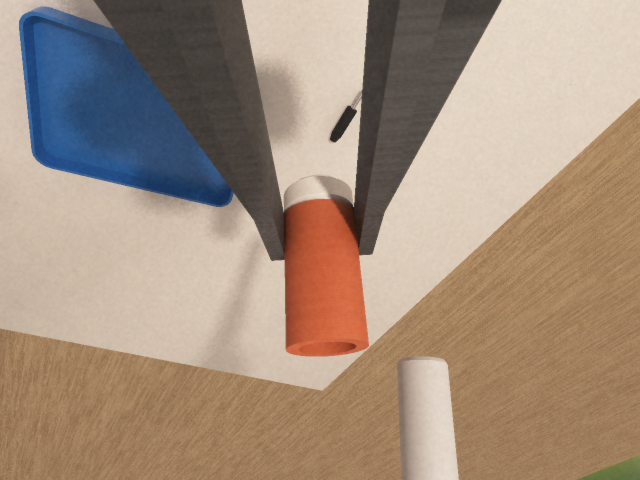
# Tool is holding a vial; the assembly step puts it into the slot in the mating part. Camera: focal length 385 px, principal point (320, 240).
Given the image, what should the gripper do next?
Tilt the vial's rear end 6 deg right, pivoting on its tip. Move the vial 24 mm left and 15 mm towards the camera. Then push it straight in.
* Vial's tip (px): (421, 360)
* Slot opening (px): (327, 348)
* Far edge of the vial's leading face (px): (420, 365)
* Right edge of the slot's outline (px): (356, 345)
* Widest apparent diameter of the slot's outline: 58 px
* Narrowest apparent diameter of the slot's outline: 12 px
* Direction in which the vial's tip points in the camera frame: [0.05, -0.88, 0.47]
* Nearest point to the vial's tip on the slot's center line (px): (328, 358)
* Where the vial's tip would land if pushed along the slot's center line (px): (420, 351)
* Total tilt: 6 deg
